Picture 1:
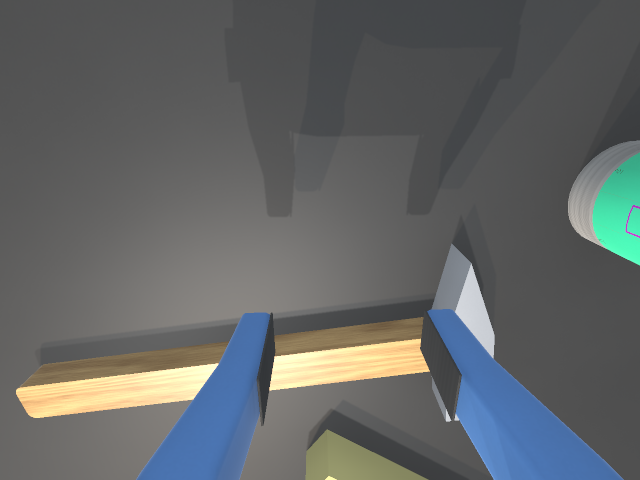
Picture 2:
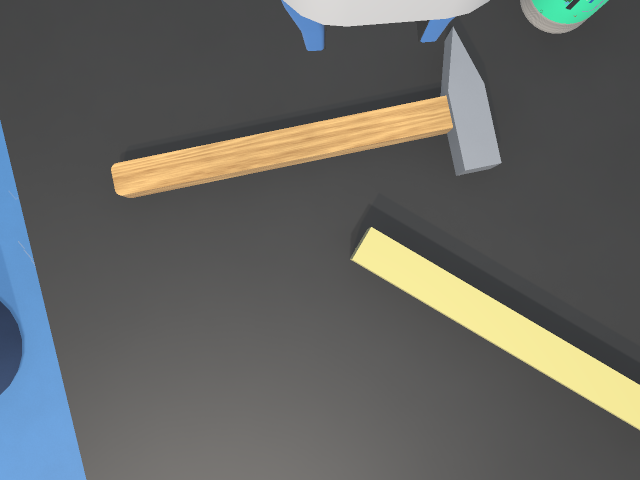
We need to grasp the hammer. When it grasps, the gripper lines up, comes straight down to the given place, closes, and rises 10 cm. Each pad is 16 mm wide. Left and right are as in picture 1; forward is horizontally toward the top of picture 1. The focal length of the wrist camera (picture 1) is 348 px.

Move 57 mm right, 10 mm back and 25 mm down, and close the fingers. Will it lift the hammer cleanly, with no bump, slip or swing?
No.

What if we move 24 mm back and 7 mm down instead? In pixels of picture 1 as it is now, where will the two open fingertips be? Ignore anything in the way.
(279, 374) and (410, 371)

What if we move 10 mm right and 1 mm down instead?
(304, 329) and (450, 327)

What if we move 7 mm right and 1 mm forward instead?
(293, 330) and (441, 328)

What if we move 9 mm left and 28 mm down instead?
(258, 292) and (379, 289)
